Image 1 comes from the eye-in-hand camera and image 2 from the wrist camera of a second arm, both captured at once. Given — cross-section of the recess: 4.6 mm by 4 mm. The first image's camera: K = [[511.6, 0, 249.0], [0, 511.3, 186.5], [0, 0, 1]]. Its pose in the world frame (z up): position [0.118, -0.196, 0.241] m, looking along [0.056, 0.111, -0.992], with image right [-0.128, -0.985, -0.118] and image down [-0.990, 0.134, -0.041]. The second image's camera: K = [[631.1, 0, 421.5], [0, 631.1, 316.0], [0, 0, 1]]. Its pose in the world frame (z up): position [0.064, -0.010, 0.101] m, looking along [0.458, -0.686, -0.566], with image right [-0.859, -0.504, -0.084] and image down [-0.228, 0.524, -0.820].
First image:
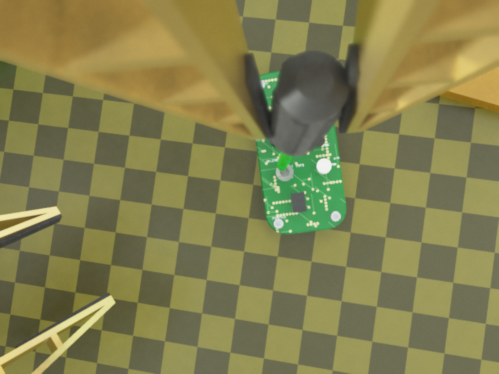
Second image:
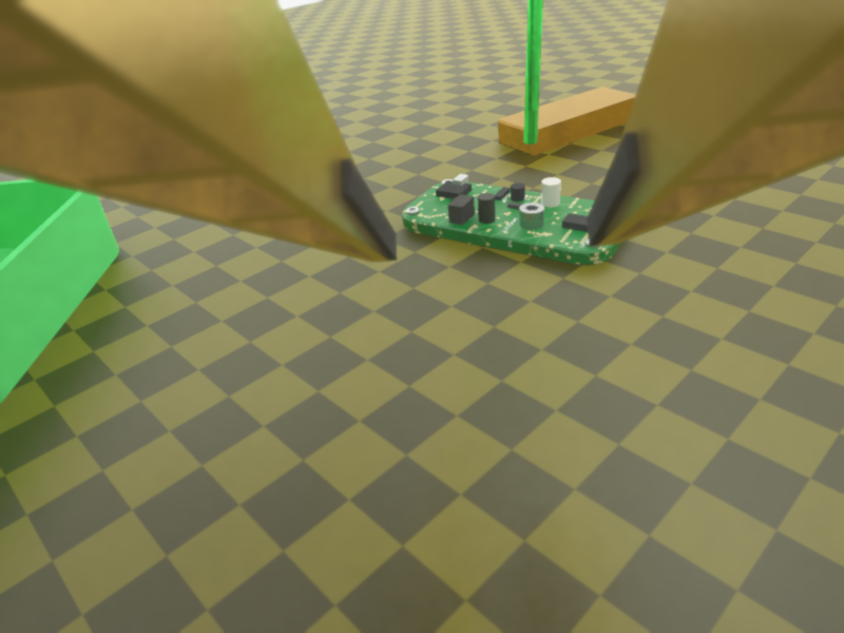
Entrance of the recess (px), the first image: (284, 172)
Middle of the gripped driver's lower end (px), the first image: (281, 166)
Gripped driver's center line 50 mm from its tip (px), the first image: (288, 148)
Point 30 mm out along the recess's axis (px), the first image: (280, 166)
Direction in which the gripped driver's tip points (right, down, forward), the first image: [0.02, 0.07, 1.00]
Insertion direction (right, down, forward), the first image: [0.12, 0.04, 0.99]
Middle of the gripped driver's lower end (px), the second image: (530, 143)
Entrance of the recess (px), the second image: (531, 207)
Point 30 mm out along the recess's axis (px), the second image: (533, 115)
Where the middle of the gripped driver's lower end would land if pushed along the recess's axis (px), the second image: (529, 207)
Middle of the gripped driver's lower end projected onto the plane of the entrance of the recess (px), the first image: (284, 170)

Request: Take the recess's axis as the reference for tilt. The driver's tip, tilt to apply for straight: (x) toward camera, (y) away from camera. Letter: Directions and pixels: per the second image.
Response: y

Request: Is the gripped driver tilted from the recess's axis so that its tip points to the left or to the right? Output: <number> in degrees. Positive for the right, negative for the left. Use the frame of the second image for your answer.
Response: -1

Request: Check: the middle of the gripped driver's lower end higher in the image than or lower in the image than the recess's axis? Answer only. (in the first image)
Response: Higher
